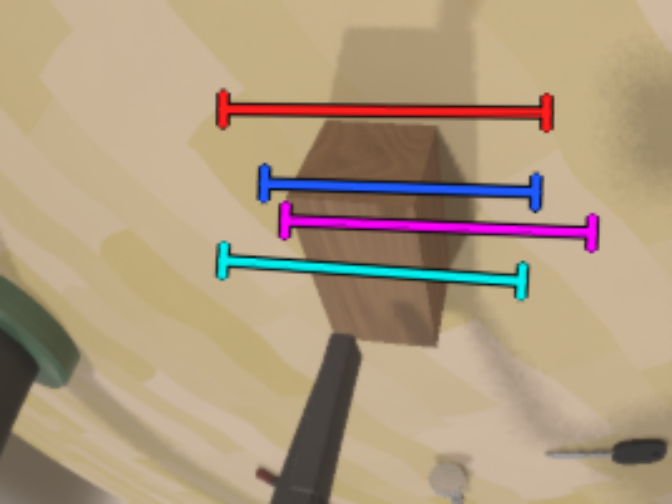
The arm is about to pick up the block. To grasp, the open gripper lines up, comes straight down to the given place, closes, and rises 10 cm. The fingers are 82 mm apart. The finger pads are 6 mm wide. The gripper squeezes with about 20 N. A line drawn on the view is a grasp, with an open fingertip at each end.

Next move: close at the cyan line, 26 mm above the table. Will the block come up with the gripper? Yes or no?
Yes
